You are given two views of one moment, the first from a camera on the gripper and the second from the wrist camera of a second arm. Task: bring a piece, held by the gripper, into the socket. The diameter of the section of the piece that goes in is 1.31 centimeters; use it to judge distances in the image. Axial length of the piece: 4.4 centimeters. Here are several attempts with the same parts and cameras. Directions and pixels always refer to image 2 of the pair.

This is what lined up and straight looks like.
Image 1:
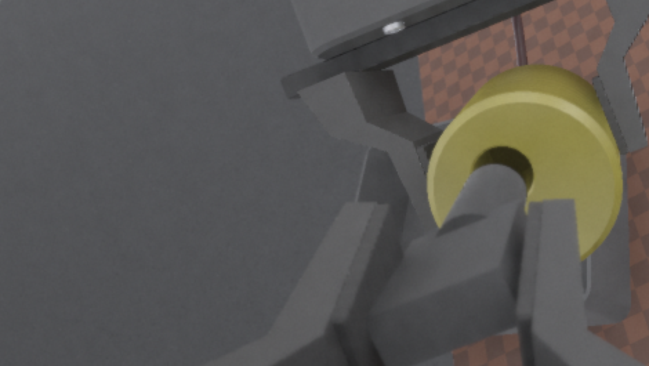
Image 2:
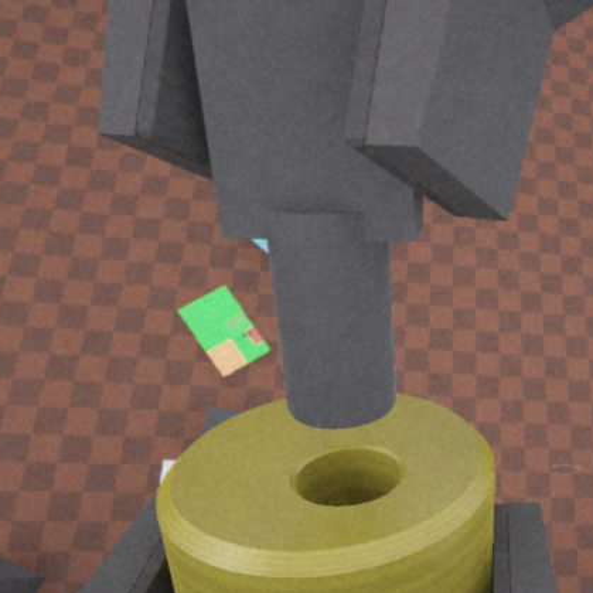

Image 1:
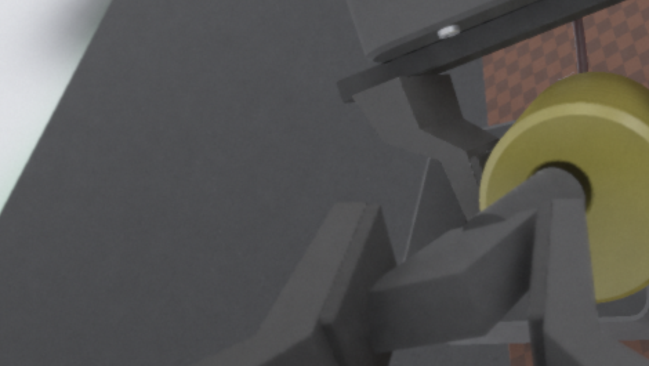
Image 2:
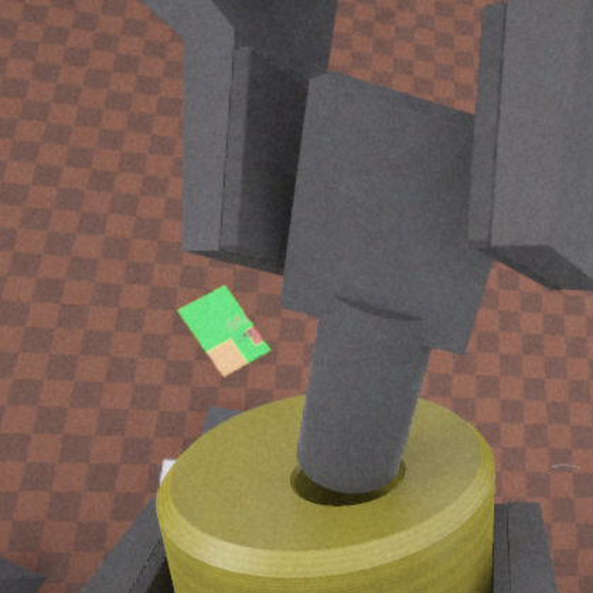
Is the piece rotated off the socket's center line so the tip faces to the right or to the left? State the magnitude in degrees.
13° left
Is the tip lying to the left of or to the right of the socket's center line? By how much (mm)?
0 mm
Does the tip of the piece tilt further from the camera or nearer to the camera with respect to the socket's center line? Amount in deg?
10° further

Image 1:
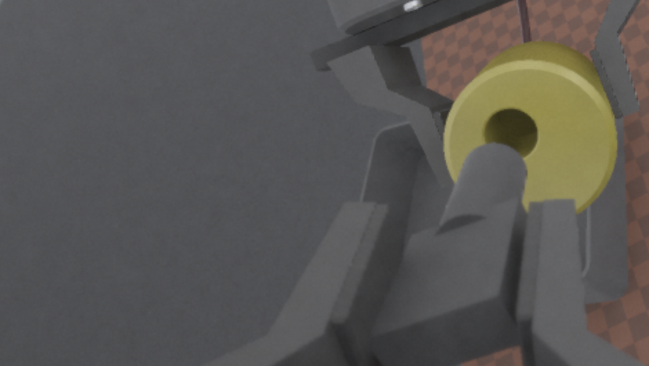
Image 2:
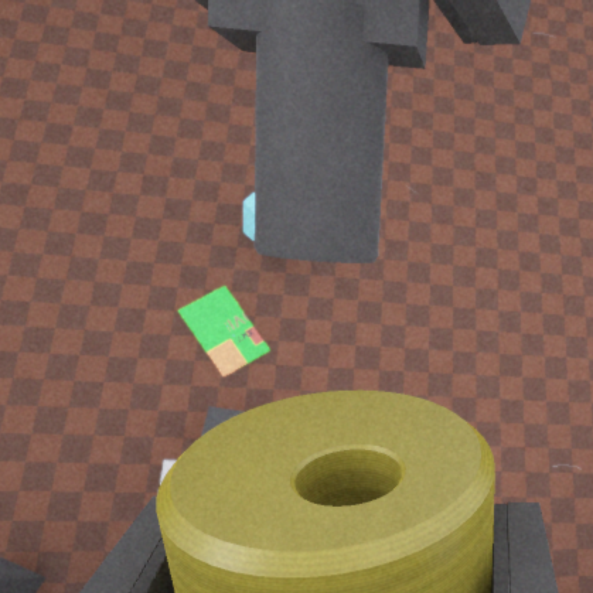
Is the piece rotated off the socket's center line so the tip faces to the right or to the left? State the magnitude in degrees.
7° left
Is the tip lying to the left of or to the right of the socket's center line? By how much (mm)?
1 mm left
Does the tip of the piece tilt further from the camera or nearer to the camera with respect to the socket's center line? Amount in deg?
9° nearer

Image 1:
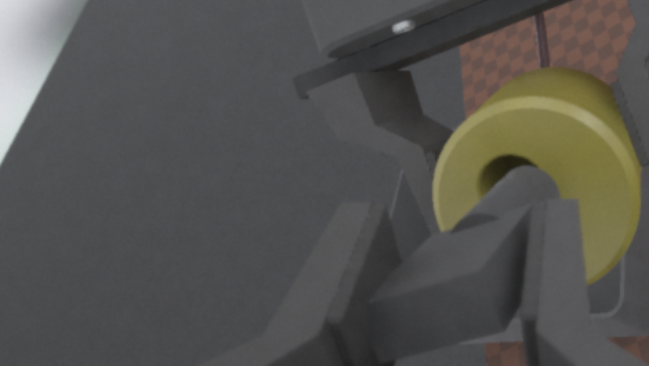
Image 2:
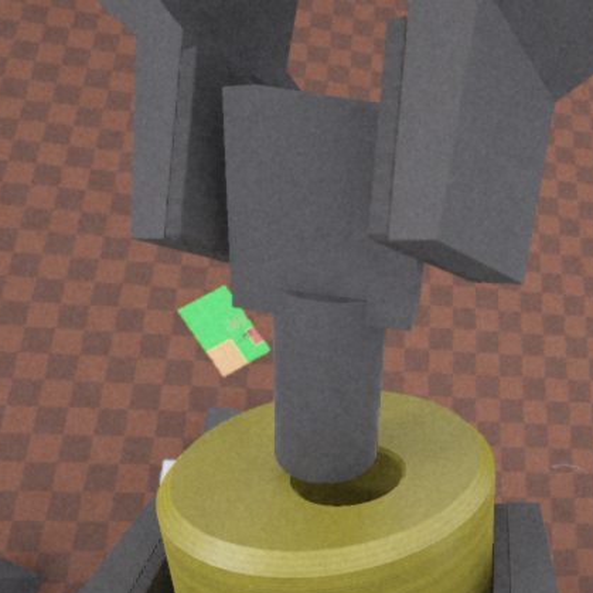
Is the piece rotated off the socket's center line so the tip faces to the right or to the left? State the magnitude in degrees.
6° left
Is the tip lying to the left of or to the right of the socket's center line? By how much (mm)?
3 mm left
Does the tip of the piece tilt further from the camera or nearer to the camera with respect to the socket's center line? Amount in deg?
5° further
